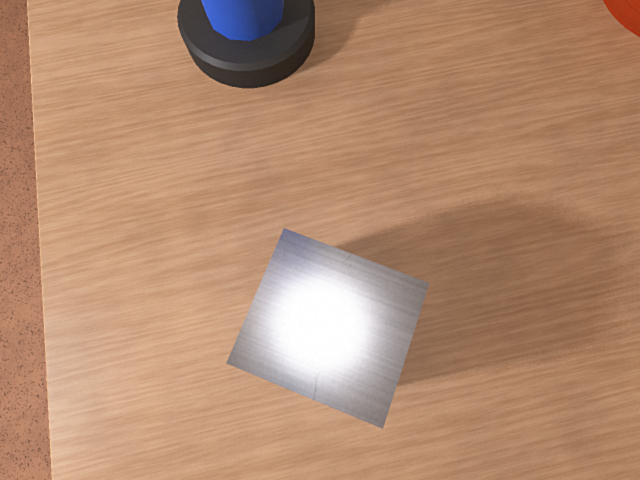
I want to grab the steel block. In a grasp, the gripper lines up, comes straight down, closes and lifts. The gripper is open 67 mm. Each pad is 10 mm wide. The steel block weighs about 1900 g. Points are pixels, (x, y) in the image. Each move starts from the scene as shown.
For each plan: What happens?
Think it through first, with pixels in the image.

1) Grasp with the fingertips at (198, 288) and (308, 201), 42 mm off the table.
Way in: clear.
Between the pads: nothing. They close 5 mm to the side of it.
Answer: The fingers miss it, and close on air.

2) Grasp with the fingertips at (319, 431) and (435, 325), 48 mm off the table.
Way in: clear.
The fingers overlap it by 21 mm from their tips.
They meet a corner or a slope.
That's too steep for friction to hold.
Answer: It slips out as the fingers close.
